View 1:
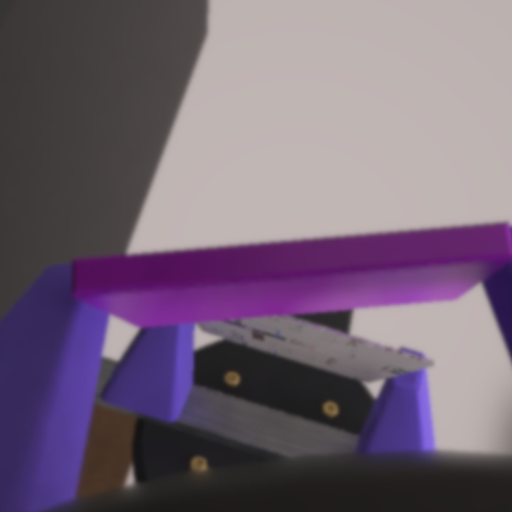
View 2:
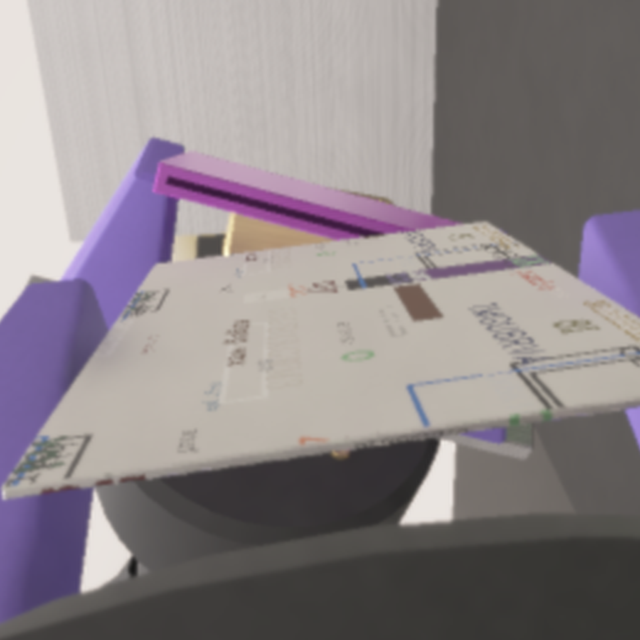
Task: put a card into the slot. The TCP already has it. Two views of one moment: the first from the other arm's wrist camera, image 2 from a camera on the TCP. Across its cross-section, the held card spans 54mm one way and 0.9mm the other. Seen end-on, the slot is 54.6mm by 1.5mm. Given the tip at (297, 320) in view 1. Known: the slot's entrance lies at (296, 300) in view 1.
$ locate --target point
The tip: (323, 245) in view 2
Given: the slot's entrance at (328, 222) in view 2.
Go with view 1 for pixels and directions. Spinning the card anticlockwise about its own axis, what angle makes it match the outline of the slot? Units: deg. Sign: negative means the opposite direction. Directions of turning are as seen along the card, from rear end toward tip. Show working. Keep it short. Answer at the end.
Across its tip, its midline runs from (168, 281) to (428, 361)
Matched to the slot, that would run from (160, 331) to (431, 310)
So it's rolled about 22° anticlockwise
So: -22
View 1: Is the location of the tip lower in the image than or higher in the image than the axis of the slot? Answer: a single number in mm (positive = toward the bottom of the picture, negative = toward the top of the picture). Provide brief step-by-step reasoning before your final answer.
Tip at (297, 320), slot at (296, 300)
Gap along the axis ≈ 3.7 mm
Pushed straight in, it lands at (297, 318)
Its miss has a component of 17.7 px toward the bottom of the picture
Scale that way ≈ 5.4 px/mm
Offset = 17.7 / 5.4 = 3.3 mm
So: 3.3
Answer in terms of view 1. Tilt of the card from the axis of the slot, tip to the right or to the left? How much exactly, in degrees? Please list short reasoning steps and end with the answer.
Tip at (297, 320)
50 mm back along its center line: (289, 345)
If it were straight, that would be at (299, 344)
The difference has a component of 10.7 px to the left
At about 3.86 px/mm, that's 10.7 / 3.86 = 2.8 mm
Its rear end leans asin(2.8 / 50) = 3° that way, so its tip points to the right
So: 3° right
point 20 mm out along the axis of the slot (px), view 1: (297, 314)
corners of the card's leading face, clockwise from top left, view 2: (164, 262), (477, 222), (477, 228), (165, 268)
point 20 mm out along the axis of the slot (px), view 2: (328, 240)
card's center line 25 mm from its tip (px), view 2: (332, 275)
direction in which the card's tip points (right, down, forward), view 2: [-0.10, -0.22, 0.97]
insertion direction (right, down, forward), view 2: [-0.05, -0.20, 0.98]
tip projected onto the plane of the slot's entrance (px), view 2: (323, 241)
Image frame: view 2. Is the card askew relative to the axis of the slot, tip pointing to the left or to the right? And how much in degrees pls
3° left
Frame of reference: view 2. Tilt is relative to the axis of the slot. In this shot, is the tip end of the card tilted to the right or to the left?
It's tilted to the left.
